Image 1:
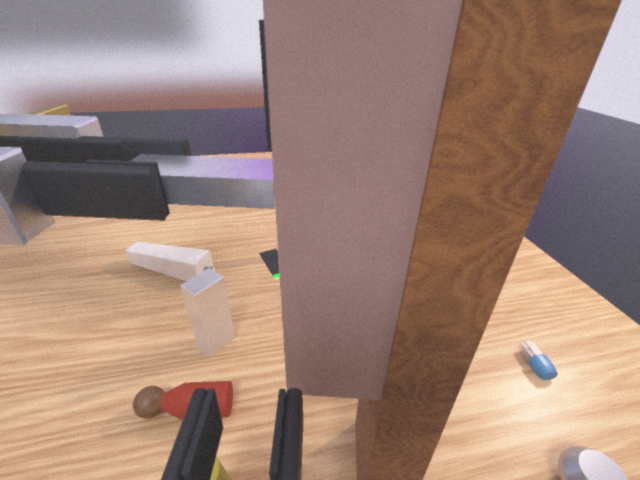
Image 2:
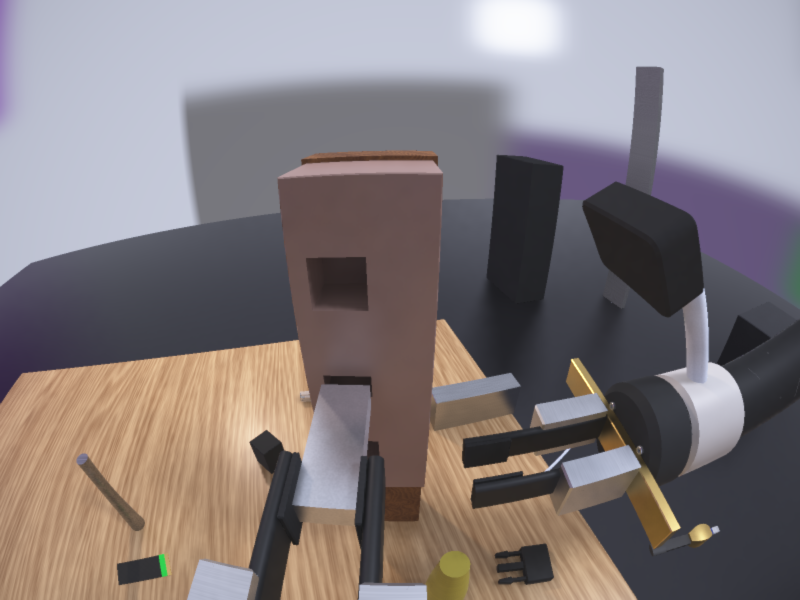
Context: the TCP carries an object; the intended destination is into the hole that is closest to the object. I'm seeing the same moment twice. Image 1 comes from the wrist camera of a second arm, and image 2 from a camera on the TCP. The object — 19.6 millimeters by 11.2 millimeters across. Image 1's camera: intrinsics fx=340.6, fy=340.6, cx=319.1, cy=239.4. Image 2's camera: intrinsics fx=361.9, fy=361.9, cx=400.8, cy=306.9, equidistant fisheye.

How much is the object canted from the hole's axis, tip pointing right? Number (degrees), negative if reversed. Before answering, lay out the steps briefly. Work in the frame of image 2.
Tip at [346, 395]
50 mm back along its center line: [329, 500]
If it were straight, that would be at [329, 500]
The difference has a component of 0.0 px left
At about 3.21 px/mm, that's 0.0 / 3.21 = 0.0 mm
Its tail end leans asin(0.0 / 50) = 0° that way
So: 0
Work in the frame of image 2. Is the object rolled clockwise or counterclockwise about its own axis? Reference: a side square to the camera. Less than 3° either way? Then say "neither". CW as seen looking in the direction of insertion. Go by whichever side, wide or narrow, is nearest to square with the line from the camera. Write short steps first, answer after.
Across its tip, its midline runs from [323, 394] to [370, 395]
Square to the camera, that would run from [323, 390] to [370, 399]
So it's rolled about 12° counterclockwise
So: counterclockwise
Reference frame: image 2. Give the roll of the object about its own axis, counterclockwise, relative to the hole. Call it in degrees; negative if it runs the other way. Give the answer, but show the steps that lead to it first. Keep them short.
Across its tip, its midline runs from [323, 394] to [370, 395]
Matched to the hole, that would run from [323, 394] to [370, 395]
So it's rolled about 0°
So: 0
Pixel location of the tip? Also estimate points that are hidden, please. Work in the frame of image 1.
[278, 183]
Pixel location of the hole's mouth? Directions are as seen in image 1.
[292, 183]
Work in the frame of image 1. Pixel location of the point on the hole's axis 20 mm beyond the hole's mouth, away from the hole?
[239, 181]
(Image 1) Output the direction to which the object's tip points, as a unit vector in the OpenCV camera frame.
[1.00, 0.05, -0.04]
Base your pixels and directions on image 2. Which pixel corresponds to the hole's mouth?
[348, 386]
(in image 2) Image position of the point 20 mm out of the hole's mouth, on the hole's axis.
[342, 421]
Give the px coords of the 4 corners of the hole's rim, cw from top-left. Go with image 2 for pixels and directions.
[323, 375], [371, 376], [372, 397], [326, 396]
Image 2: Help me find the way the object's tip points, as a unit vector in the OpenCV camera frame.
[0.00, -0.49, 0.87]
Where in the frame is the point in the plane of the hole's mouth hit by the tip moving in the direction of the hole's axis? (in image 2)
[348, 386]
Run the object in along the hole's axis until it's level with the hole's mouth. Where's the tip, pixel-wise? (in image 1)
[292, 183]
